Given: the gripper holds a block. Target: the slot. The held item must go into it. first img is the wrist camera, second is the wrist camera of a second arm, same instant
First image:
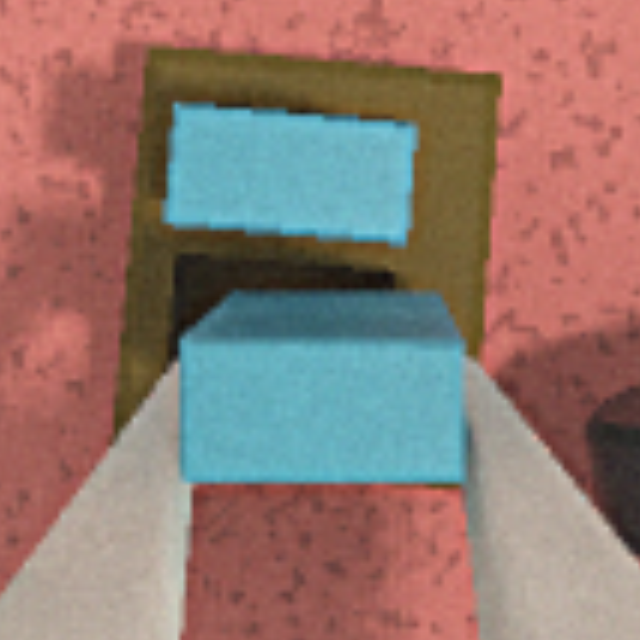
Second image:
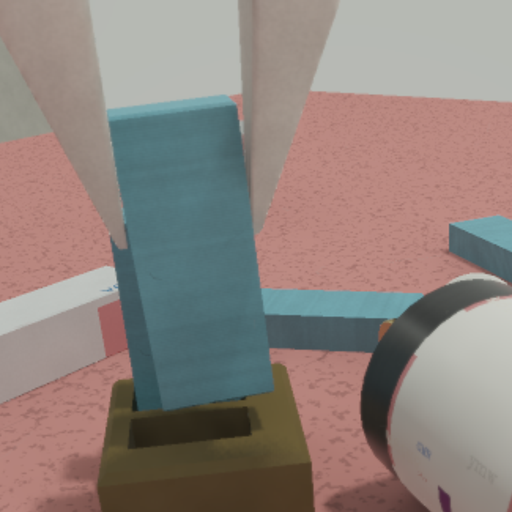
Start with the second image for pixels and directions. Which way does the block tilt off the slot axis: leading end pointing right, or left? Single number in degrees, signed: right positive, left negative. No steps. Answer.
2

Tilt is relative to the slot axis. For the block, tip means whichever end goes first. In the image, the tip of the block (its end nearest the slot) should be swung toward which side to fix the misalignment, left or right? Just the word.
left

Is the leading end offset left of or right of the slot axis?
Right

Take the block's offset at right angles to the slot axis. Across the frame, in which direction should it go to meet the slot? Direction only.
left
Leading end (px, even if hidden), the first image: [336, 342]
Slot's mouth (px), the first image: [280, 322]
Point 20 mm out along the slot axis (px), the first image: [278, 338]
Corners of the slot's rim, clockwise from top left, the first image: [175, 252], [394, 270], [385, 392], [165, 374]
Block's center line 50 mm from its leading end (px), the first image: [324, 395]
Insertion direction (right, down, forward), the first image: [0.00, 0.08, 1.00]
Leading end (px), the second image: [216, 391]
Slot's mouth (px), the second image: [189, 427]
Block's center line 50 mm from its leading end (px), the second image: [179, 164]
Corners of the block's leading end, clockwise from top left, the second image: [163, 391], [263, 373], [271, 392], [166, 411]
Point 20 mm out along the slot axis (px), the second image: [178, 346]
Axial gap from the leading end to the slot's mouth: 8.6 mm
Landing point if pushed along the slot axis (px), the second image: [220, 425]
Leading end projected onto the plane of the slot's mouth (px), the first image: [335, 335]

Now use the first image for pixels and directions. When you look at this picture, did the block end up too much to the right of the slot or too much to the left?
right

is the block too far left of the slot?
no
